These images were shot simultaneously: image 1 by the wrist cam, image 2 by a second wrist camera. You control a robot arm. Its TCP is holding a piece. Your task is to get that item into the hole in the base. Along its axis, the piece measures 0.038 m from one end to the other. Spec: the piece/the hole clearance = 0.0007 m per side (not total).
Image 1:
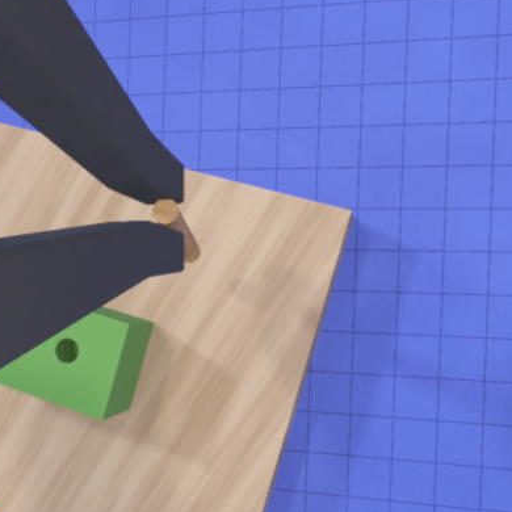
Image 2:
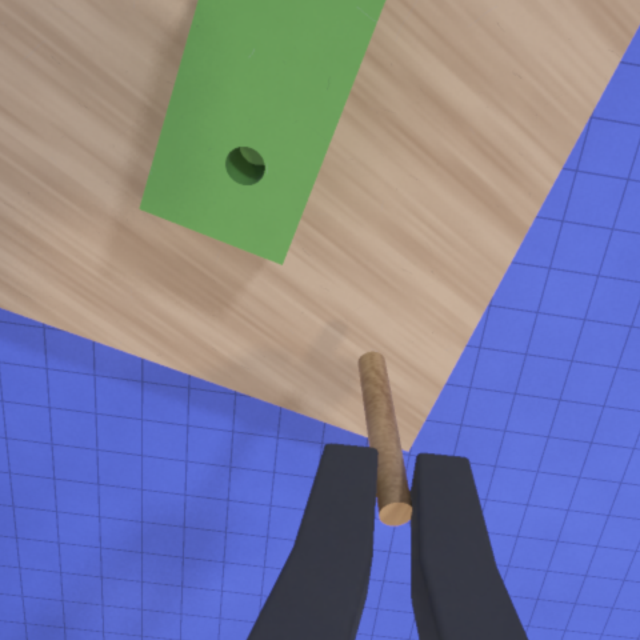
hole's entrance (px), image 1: (67, 350)
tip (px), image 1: (190, 252)
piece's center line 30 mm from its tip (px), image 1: (171, 221)
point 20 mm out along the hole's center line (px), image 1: (33, 355)
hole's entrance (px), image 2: (245, 166)
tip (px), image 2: (371, 362)
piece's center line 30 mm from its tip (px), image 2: (390, 477)
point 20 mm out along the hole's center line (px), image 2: (220, 204)
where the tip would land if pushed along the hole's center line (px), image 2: (372, 356)
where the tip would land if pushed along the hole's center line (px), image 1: (192, 252)
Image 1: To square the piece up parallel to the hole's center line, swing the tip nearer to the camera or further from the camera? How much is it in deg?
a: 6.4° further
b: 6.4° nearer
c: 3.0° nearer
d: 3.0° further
b
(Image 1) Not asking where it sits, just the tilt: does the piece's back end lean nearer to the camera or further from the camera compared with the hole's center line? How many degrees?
nearer, 6.4°
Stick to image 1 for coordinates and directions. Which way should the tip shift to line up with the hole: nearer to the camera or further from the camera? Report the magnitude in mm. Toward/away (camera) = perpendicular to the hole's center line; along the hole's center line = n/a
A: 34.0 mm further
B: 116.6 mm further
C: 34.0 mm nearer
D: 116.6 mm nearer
A
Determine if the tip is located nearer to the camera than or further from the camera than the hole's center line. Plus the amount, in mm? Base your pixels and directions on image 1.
nearer, 34.0 mm
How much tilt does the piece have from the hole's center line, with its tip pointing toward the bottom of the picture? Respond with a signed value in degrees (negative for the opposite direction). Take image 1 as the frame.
8.7
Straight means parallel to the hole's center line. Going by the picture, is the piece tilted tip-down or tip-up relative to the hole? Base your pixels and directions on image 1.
tip-down
